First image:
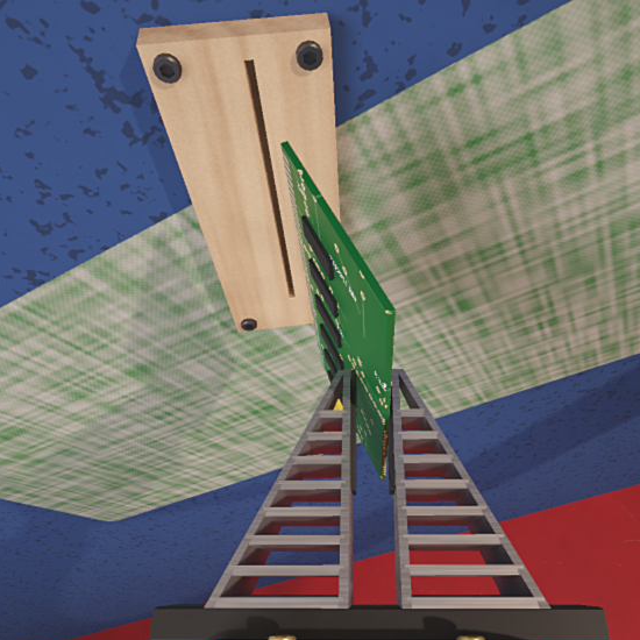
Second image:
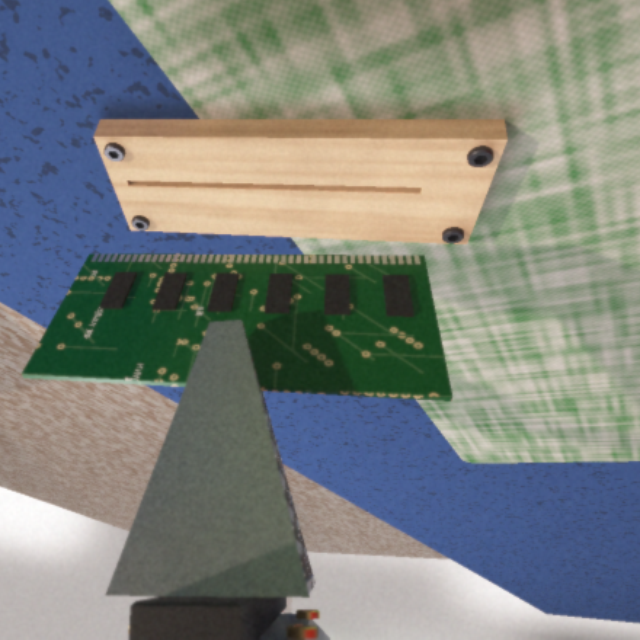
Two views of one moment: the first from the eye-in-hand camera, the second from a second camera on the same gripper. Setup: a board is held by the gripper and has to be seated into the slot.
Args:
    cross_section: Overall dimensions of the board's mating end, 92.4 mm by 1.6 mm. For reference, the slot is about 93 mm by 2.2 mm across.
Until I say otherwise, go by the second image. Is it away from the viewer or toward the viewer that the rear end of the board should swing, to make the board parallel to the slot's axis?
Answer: away

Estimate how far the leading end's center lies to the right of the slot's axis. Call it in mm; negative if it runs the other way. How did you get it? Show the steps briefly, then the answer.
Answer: Leading end at (247, 256), slot at (267, 187)
Gap along the axis ≈ 33.3 mm
Pushed straight in, it lands at (260, 169)
Its miss has a component of 8.9 px to the left
Scale that way ≈ 3.21 px/mm
Offset = 8.9 / 3.21 = 2.8 mm
Answer: -2.8

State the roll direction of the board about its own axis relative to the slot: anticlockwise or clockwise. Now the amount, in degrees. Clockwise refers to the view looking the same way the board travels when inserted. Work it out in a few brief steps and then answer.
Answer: Across its leading end, its midline runs from (97, 255) to (414, 257)
Matched to the slot, that would run from (96, 251) to (413, 261)
So it's rolled about 2° anticlockwise
Answer: 2 degrees anticlockwise

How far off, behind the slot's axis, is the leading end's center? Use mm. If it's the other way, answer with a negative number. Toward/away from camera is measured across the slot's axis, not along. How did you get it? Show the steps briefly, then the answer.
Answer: The second image: leading end at (247, 256), slot at (267, 187)
The first image: leading end at (308, 280), slot at (275, 207)
Let g be the gap along the axis, d the offset away from the second image's camera, and s the offset to the right in the second image
s ≈ -2.8 mm
In the second image it looks 19.3 mm out along the axis: 0.73 g + 0.68 d + 0.01 s = 19.3
In the first image it looks 7.5 mm across the axis (right is positive): -1.0 d - 0.08 s = 7.5
Solving: g = 33.3 mm, d = -7.3 mm
Answer: -7.3
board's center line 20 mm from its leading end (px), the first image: (338, 335)
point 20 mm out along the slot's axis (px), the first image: (279, 253)
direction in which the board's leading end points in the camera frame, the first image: [-0.43, -0.76, 0.49]
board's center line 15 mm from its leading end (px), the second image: (240, 290)
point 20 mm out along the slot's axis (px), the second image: (259, 236)
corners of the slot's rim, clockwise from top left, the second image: (132, 181), (416, 188), (414, 193), (134, 186)
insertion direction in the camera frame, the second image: [0.16, -0.83, 0.53]
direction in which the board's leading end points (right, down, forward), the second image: [0.17, -0.63, 0.76]
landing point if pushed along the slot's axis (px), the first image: (299, 201)
